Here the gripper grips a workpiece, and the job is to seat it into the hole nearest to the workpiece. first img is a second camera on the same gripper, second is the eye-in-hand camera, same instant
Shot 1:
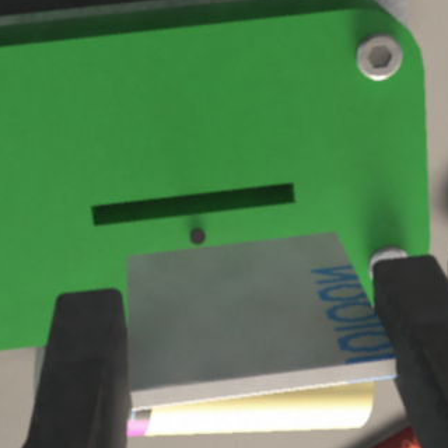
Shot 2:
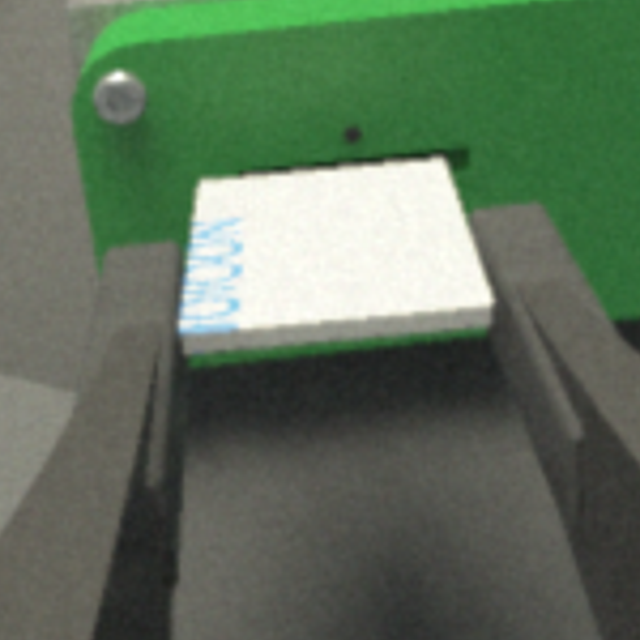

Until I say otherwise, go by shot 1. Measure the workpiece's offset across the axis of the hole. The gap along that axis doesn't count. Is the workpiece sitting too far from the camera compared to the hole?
Yes
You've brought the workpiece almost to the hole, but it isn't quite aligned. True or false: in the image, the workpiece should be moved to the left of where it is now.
True
